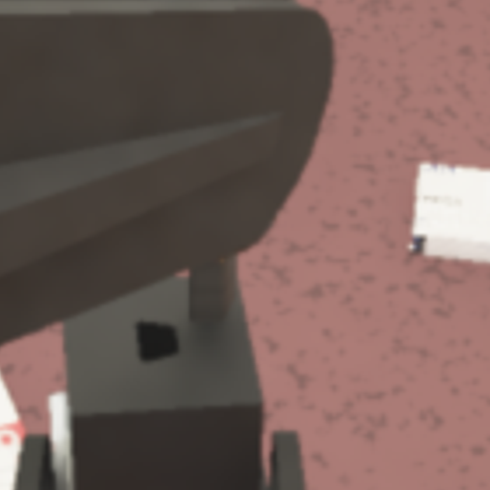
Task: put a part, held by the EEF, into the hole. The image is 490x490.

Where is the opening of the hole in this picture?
(157, 340)
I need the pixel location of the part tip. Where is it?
(214, 304)
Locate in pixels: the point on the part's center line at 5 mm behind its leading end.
(215, 264)
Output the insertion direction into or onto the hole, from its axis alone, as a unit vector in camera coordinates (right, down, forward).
[-0.01, 0.75, 0.66]
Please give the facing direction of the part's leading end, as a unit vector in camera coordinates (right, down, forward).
[-0.02, 0.61, 0.79]
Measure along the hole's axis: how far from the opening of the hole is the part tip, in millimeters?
0.6 mm
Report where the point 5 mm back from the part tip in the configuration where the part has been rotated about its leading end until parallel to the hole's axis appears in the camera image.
(214, 257)
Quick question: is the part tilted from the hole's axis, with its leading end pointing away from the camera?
yes
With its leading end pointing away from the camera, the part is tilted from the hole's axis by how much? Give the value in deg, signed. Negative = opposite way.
11
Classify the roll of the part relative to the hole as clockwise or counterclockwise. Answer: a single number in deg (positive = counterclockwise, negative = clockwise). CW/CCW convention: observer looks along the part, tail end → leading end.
-26
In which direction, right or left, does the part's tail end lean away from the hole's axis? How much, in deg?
0 deg
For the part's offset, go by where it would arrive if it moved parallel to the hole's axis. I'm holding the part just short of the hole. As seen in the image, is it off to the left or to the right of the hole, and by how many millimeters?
To the right, 4.9 mm
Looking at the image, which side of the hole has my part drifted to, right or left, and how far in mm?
Right, 4.9 mm
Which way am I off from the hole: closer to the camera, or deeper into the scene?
Deeper into the scene.
